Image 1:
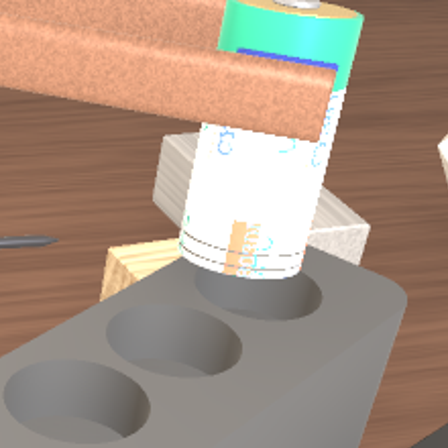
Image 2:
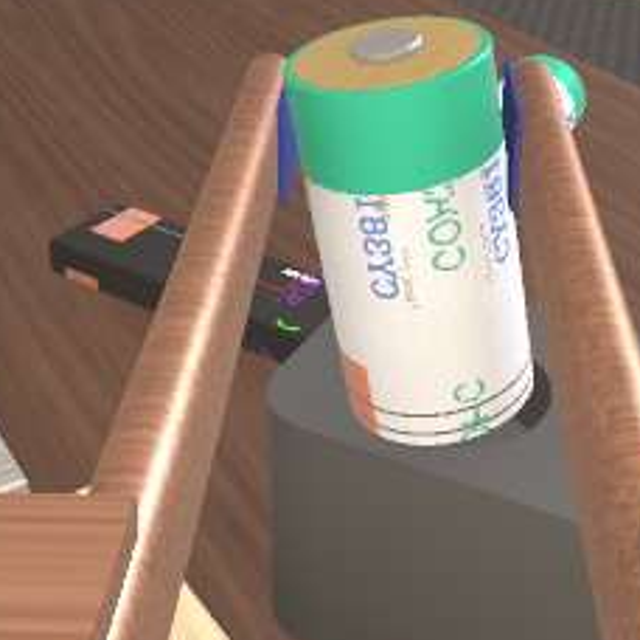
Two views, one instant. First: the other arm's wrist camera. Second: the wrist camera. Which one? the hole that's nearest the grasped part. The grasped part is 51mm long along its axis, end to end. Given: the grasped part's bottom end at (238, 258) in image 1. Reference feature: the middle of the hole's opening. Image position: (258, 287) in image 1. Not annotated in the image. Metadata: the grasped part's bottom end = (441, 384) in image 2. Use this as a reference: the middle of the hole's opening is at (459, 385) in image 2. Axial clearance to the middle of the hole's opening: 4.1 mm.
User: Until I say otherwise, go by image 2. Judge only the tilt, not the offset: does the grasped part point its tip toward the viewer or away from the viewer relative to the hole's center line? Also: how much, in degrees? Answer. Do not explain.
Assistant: away, 1 degree

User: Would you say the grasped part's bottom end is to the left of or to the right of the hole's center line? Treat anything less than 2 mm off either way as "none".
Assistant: left

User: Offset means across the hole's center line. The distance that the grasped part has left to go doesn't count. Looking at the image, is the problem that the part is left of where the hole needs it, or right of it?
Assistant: It's left of it.

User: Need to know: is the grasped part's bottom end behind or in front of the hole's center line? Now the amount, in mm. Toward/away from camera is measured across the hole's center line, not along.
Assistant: in front, 5.6 mm
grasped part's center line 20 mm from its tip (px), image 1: (259, 163)
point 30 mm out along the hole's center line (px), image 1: (291, 151)
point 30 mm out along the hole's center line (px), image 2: (469, 201)
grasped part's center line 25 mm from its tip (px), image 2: (415, 228)
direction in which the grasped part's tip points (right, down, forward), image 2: [0.14, 0.91, 0.40]
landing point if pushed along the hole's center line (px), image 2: (440, 408)
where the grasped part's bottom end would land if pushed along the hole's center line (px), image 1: (234, 275)

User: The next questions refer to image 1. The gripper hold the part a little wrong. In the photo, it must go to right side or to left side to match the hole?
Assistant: Right side
